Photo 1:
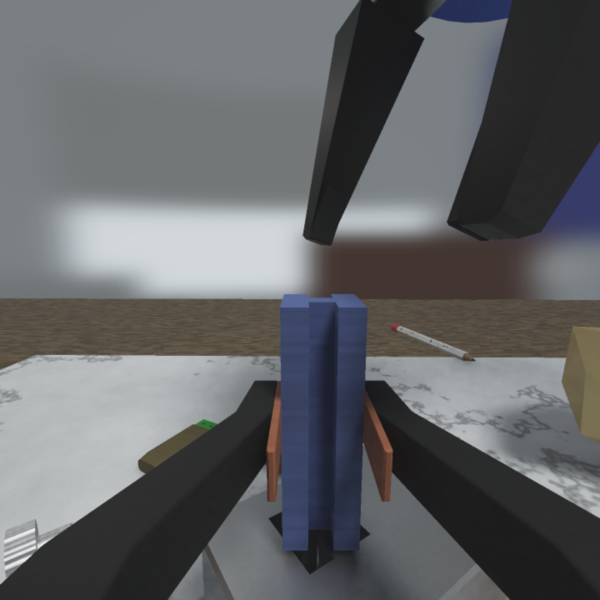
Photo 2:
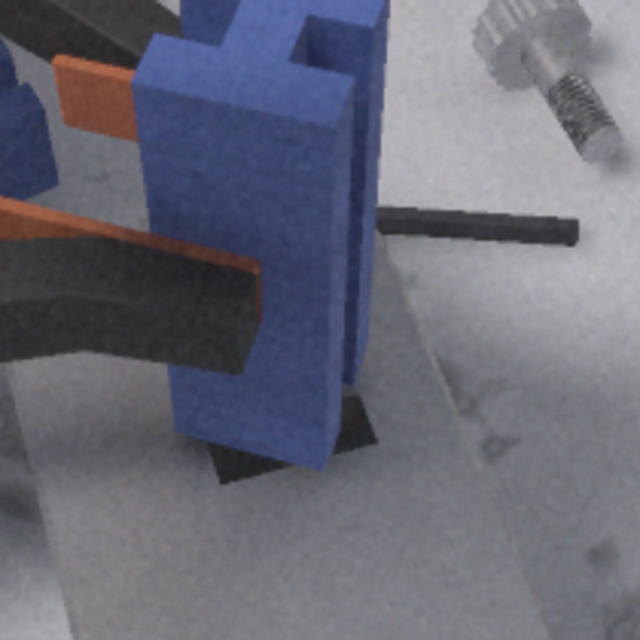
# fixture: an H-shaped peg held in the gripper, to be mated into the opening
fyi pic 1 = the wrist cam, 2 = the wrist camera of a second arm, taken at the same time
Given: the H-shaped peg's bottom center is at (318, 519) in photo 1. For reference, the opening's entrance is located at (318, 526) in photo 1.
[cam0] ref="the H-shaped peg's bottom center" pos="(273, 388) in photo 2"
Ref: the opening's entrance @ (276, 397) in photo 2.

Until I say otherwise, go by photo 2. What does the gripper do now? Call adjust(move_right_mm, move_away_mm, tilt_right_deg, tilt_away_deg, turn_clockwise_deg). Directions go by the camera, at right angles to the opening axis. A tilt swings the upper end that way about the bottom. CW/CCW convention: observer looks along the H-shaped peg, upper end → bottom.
adjust(0.4, 0.1, 0, 0, -34)
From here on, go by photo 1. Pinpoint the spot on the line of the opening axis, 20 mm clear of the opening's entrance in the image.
(318, 462)
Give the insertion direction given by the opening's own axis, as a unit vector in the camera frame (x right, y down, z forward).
[0.00, 0.99, 0.17]
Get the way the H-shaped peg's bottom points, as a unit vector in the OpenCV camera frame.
[0.00, 0.99, 0.17]
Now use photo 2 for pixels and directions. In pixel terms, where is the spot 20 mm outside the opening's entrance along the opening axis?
(274, 307)
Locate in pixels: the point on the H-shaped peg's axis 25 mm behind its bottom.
(270, 271)
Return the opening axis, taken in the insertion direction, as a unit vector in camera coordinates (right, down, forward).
[0.02, 0.56, 0.83]
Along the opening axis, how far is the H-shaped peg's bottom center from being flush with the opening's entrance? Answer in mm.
2.3 mm
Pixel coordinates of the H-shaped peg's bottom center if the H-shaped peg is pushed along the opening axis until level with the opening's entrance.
(273, 397)
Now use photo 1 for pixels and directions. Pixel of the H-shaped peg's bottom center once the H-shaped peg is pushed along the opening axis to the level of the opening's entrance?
(318, 526)
